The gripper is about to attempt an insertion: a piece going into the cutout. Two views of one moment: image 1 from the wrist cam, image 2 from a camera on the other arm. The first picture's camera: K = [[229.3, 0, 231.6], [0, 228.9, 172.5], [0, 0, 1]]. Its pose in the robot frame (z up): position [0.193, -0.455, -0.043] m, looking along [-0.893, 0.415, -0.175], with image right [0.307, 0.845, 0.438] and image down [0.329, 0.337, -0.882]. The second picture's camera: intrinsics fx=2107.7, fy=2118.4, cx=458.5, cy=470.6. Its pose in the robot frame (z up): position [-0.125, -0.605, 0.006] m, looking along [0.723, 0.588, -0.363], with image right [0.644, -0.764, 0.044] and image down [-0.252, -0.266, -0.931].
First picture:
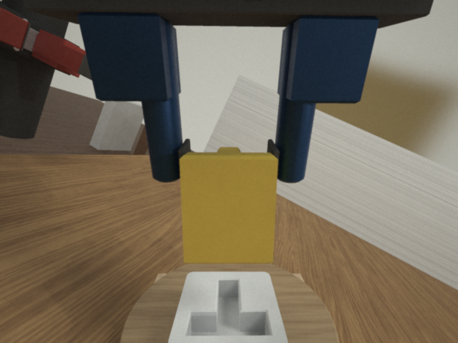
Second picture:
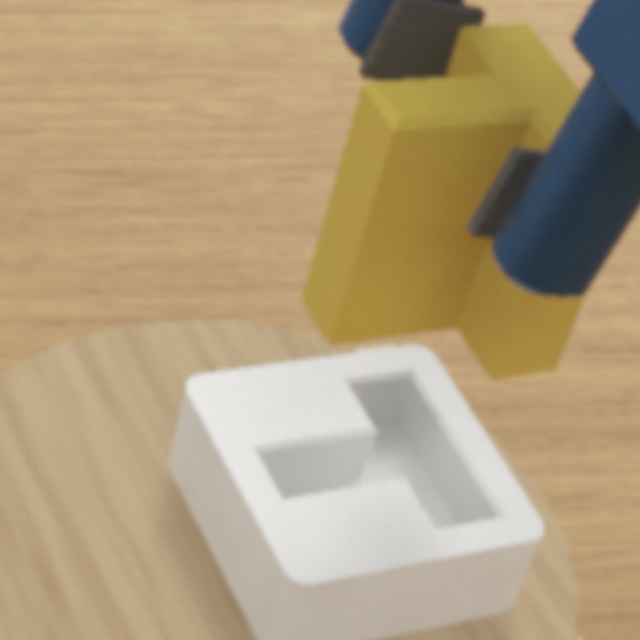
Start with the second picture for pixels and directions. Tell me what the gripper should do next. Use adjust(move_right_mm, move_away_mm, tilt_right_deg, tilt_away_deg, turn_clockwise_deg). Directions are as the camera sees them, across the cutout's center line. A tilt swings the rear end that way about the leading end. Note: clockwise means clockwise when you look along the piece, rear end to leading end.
adjust(0.1, 0.1, 0, 0, 0)
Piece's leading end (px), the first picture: (228, 243)
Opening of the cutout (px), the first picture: (228, 302)
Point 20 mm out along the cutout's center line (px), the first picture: (228, 264)
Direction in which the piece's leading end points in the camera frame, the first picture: [-0.01, 0.98, 0.21]
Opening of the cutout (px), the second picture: (365, 456)
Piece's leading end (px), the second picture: (410, 315)
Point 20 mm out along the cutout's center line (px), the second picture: (394, 366)
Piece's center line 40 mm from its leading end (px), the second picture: (481, 103)
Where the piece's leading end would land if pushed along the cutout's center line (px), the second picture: (364, 456)
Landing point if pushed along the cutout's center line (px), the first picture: (228, 302)

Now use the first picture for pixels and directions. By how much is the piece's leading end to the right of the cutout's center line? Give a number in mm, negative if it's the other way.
0.0
